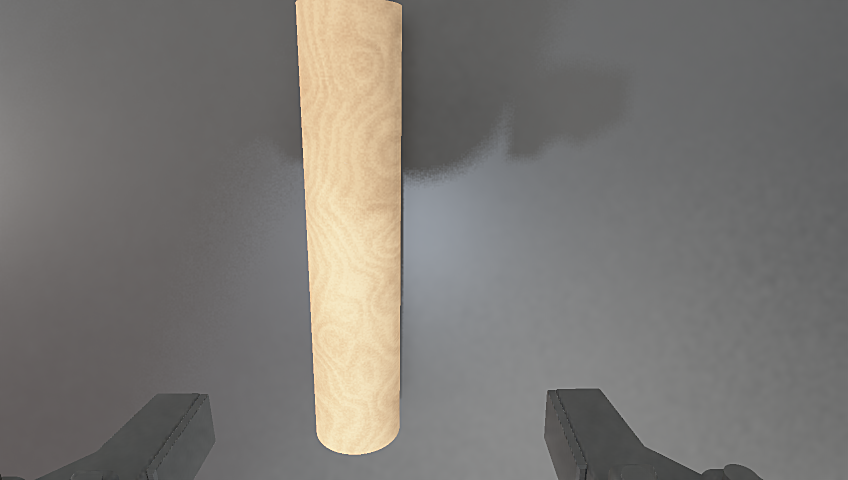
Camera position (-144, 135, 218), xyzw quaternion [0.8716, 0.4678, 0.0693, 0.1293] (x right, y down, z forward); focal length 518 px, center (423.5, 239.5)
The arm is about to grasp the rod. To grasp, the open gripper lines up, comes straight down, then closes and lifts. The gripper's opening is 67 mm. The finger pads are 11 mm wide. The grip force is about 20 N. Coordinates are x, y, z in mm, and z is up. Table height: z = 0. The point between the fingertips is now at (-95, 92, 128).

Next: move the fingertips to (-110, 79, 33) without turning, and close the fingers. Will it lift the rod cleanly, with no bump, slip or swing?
No.

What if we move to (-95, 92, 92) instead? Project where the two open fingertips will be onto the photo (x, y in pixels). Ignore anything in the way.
(267, 332) and (515, 329)

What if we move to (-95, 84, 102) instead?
(228, 368) and (492, 365)
